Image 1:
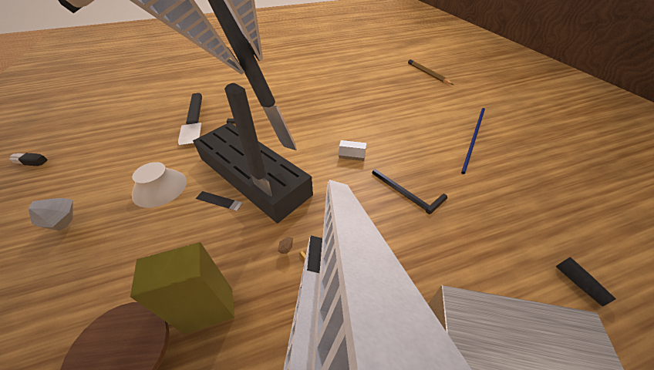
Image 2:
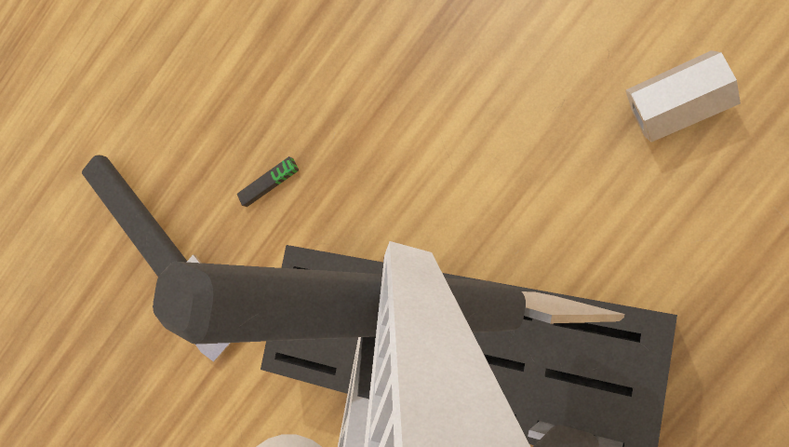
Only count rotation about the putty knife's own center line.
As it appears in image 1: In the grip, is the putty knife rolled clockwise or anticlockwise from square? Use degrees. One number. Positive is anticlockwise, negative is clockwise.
+21
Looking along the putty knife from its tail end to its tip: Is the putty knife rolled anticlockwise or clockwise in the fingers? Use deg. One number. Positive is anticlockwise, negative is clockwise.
+21
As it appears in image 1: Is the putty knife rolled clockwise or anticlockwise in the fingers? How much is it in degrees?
anticlockwise, 21 deg
